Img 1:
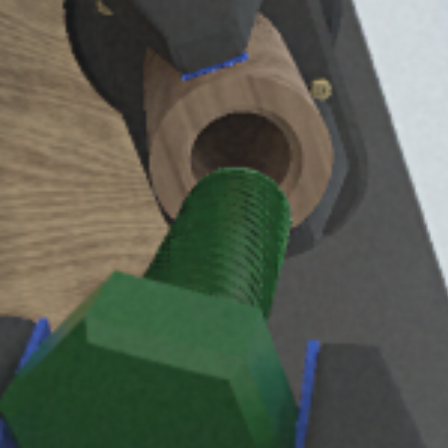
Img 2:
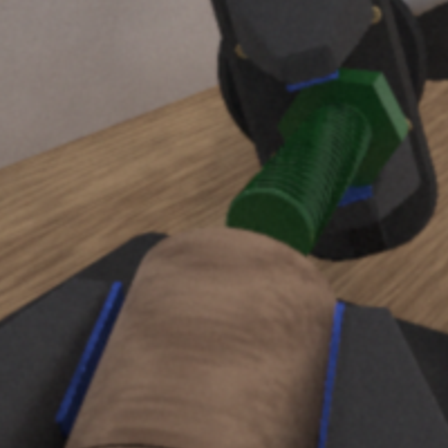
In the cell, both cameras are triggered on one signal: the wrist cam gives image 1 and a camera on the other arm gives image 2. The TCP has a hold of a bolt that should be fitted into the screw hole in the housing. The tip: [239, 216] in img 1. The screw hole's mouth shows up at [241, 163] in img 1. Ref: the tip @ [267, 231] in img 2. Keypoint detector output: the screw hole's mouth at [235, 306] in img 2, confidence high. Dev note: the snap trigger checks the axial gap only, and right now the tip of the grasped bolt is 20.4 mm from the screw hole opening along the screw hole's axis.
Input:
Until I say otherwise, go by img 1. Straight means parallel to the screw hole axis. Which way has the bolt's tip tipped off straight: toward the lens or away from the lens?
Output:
Away from the lens, by 8°.
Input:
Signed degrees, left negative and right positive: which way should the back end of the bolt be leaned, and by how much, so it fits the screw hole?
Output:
+13°
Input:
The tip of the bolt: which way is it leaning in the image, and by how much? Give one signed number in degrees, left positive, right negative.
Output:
-13°
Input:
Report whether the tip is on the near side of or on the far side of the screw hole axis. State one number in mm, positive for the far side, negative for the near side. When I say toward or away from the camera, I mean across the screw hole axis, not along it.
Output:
-1
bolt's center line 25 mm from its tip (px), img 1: [208, 289]
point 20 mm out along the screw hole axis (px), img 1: [257, 218]
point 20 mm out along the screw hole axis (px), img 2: [257, 221]
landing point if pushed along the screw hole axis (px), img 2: [246, 318]
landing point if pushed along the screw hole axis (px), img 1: [225, 160]
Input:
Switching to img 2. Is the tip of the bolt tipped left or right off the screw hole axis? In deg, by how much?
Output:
12 degrees left
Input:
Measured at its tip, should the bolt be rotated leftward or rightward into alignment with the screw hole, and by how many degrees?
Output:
Rightward, 12°
